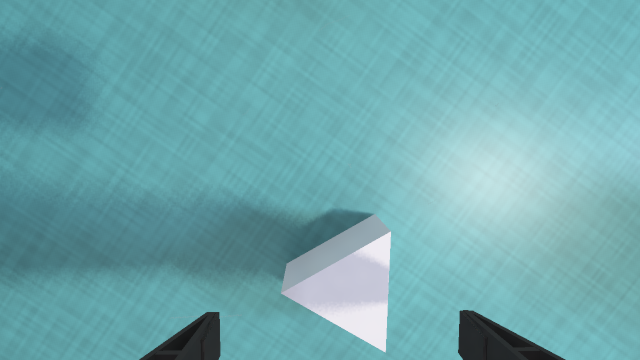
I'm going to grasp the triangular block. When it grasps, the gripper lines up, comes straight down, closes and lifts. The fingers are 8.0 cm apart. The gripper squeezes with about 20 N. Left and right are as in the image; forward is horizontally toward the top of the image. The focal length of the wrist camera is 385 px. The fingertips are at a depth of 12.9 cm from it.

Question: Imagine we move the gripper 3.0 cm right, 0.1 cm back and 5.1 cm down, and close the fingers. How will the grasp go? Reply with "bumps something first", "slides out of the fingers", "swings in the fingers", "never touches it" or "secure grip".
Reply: bumps something first
